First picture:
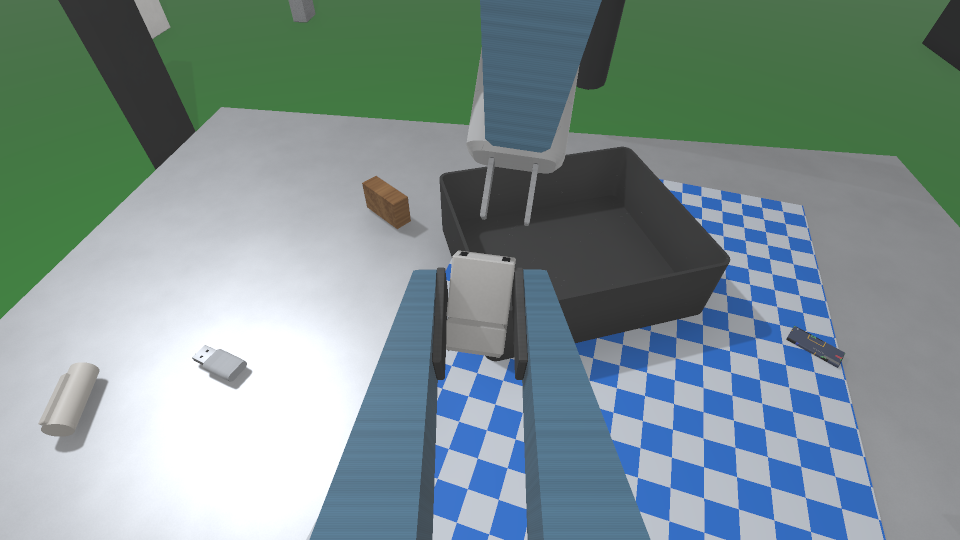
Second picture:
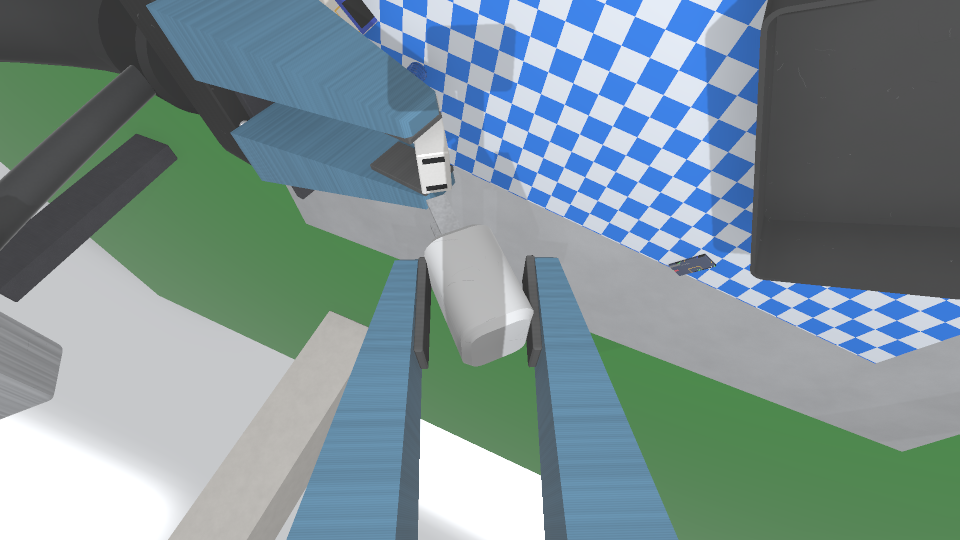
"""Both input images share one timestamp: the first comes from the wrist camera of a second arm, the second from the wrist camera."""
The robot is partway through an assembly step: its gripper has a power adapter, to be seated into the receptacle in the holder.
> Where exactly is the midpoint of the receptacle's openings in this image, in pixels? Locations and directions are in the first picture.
(485, 256)
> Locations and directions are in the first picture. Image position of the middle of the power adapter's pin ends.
(504, 221)
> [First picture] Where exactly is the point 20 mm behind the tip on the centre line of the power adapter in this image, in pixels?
(515, 153)
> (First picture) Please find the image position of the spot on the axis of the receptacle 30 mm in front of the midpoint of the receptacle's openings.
(497, 153)
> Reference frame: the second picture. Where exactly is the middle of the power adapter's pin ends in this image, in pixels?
(437, 210)
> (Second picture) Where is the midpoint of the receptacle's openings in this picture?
(435, 174)
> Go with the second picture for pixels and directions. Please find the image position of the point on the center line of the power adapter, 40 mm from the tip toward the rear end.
(485, 314)
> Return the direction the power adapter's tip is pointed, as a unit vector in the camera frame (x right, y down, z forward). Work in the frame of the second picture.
[-0.39, -0.80, 0.46]
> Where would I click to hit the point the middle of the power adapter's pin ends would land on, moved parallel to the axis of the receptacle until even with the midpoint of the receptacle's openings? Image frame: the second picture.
(432, 184)
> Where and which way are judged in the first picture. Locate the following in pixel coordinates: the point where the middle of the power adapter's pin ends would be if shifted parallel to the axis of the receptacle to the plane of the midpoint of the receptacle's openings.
(499, 259)
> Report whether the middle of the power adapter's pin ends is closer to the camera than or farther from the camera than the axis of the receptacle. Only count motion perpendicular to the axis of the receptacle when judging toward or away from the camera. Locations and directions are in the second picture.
farther
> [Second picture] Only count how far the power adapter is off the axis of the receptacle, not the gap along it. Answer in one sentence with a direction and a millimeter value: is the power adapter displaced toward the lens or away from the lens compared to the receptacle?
It is displaced 4 mm away from the lens.
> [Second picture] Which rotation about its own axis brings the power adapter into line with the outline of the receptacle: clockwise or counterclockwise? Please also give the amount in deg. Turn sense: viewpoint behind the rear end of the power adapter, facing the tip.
0°
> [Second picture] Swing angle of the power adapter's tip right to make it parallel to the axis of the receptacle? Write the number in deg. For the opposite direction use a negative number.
+13
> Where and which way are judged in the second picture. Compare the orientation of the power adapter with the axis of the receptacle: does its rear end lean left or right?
right
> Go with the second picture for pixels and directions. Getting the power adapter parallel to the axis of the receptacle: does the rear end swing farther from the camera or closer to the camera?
closer
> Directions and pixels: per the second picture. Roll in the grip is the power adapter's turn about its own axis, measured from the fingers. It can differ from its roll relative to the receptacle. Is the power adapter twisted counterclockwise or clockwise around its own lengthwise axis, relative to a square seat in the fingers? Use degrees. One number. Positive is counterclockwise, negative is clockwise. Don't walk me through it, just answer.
0
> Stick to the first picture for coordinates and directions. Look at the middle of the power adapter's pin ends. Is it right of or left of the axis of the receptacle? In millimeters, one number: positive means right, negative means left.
+4
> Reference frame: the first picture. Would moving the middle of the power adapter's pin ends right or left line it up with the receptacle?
left
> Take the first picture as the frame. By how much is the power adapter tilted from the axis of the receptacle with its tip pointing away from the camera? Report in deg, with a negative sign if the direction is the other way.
-13
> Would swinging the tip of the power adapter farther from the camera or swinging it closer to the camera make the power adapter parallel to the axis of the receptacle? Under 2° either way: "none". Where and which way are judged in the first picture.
farther
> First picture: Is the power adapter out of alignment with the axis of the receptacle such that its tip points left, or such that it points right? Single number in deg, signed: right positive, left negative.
-2
